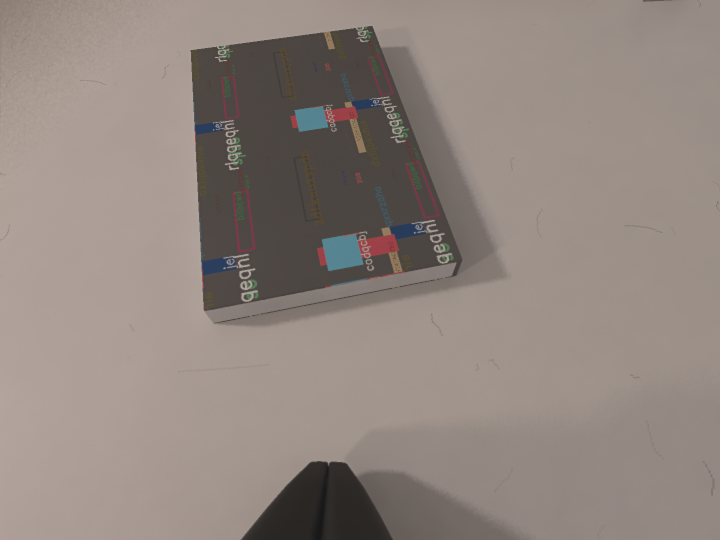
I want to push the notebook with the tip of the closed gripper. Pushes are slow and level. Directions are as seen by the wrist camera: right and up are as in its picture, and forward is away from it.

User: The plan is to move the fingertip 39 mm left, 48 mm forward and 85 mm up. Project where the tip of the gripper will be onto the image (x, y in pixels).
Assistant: (242, 204)

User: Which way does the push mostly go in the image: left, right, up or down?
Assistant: up

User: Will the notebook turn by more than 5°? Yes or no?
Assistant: Yes
